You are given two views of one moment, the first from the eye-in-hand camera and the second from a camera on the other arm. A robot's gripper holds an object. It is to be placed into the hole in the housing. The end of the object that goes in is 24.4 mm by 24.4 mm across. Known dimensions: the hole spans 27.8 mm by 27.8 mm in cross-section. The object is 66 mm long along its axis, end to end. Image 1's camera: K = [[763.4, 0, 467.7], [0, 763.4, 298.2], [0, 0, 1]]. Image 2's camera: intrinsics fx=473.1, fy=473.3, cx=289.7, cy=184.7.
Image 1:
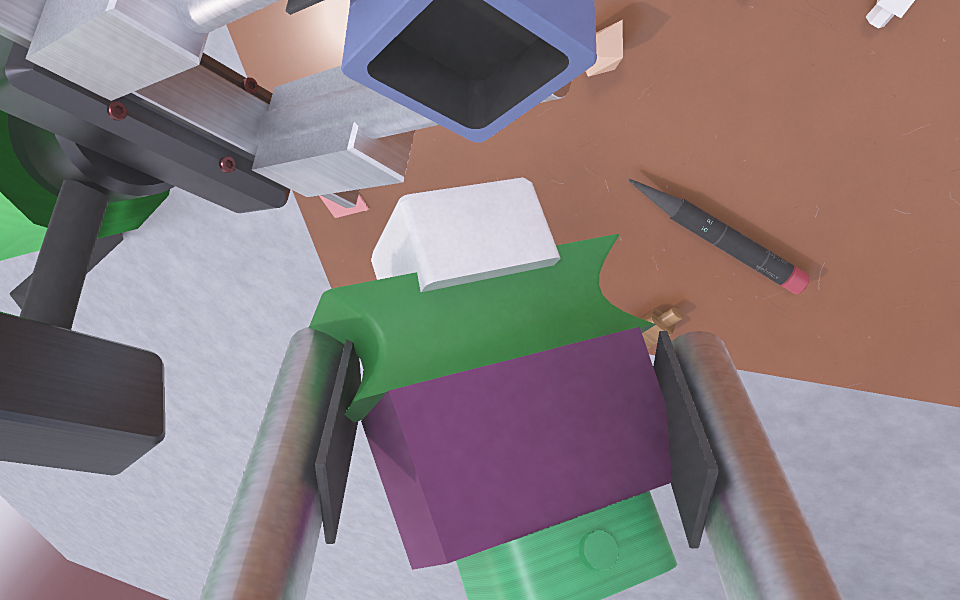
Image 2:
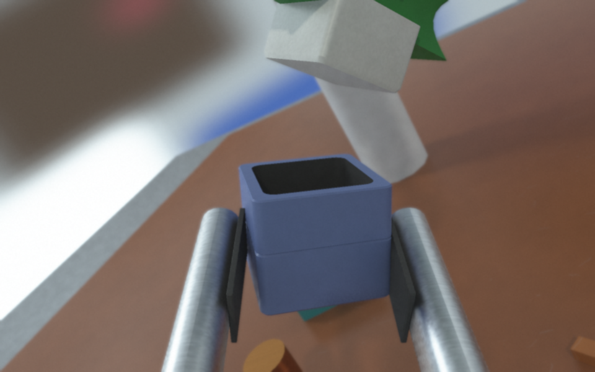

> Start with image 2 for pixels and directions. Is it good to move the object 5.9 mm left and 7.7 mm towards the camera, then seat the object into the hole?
No. That move goes the wrong way. Tilt the object's rear end 19 degrees left and 12 degrees towards the camera, pivoting on its tip. Twist it 21 degrees clockwise, as seen from its rear end. Move the object 5.9 mm left and 7.7 mm away from the camera. Then guide it straight in.

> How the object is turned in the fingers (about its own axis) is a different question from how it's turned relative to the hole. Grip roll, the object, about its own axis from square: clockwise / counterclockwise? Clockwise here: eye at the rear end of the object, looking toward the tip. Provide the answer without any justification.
Clockwise
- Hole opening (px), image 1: (466, 66)
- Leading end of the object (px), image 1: (446, 217)
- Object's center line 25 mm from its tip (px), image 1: (491, 348)
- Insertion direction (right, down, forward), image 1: [0.04, -0.91, 0.41]
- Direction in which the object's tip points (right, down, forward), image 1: [-0.31, -0.92, 0.26]
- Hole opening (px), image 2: (308, 173)
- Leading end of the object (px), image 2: (329, 75)
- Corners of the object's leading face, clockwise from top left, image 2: (263, 57), (320, 62), (397, 94), (335, 84)
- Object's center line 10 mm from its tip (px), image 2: (341, 32)
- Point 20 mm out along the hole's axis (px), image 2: (305, 97)
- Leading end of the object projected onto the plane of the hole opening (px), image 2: (331, 181)
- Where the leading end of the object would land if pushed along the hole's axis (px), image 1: (453, 100)
